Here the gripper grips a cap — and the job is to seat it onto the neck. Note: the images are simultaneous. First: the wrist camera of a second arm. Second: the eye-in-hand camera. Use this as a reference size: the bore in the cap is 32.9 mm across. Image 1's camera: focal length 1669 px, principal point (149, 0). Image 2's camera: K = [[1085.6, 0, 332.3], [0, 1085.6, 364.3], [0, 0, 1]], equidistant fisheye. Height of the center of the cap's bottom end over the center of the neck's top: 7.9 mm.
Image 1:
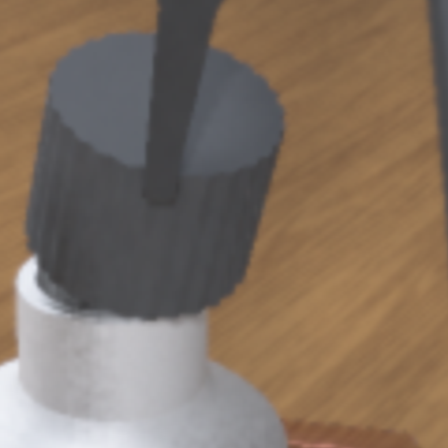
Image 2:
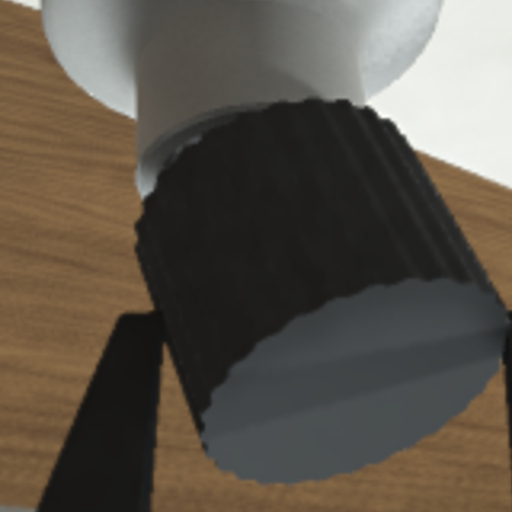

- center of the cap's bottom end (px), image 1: (137, 239)
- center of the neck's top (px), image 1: (113, 275)
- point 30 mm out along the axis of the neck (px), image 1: (114, 106)
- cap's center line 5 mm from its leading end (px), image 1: (142, 216)
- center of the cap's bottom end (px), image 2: (277, 212)
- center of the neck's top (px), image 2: (255, 180)
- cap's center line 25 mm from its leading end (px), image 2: (349, 367)
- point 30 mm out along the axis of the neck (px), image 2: (272, 388)
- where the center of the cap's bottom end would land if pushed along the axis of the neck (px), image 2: (273, 161)
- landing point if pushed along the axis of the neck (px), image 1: (136, 283)
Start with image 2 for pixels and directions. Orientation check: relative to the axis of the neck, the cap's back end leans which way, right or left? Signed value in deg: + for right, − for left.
15.0
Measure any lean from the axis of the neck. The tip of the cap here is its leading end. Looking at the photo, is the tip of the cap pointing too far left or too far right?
It's pointing too far left.
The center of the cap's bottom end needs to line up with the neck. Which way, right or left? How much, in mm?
left, 2.5 mm
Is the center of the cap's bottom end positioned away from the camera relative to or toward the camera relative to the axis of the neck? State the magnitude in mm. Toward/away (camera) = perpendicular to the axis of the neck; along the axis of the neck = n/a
toward, 4.0 mm
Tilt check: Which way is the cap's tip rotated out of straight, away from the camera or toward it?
The tip is rotated 10.0° away from the camera.
